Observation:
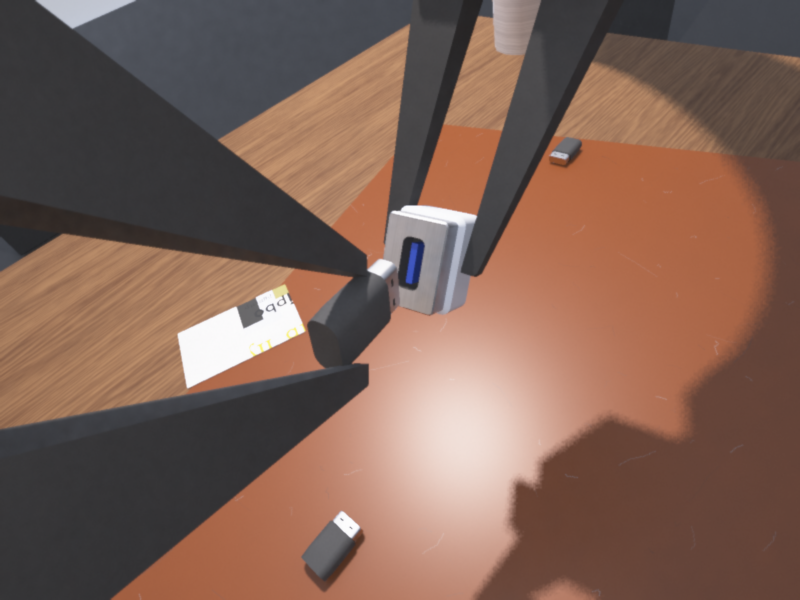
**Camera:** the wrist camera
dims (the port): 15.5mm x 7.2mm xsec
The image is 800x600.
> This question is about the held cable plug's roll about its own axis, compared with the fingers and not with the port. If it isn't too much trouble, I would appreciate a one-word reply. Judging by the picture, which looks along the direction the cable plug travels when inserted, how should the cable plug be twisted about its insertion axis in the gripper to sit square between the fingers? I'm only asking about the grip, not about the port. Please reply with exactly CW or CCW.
CCW
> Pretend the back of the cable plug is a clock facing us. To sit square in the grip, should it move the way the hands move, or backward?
It should move backward, 24°.
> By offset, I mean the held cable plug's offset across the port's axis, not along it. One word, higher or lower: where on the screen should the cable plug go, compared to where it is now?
higher
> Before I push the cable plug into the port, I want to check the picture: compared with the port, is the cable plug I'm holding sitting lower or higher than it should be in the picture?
lower
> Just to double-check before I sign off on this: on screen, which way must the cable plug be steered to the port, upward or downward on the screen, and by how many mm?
Upward, 3.7 mm
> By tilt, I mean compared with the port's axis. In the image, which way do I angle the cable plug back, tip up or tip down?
Tip down
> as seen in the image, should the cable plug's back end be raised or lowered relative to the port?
it should be raised.
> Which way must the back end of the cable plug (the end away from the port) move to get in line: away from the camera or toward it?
Toward it
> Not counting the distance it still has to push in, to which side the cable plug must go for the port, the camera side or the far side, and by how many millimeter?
To the camera side, 1.3 mm.
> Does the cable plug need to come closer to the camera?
Yes.
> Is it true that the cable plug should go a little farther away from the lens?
No
